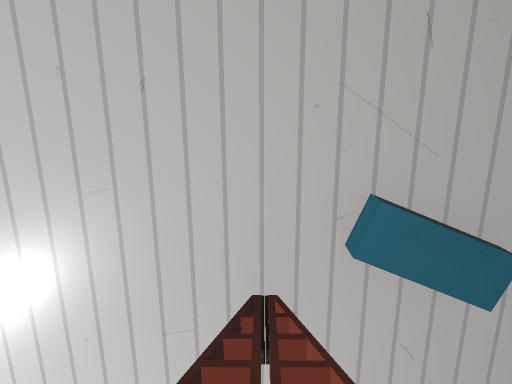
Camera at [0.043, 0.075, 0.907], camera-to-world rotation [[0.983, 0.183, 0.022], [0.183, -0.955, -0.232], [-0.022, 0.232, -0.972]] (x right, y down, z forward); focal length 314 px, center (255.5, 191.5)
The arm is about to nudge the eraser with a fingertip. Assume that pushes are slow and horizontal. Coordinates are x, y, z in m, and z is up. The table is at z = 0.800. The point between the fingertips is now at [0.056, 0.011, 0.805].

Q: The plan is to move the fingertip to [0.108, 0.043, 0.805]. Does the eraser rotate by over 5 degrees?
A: Yes.
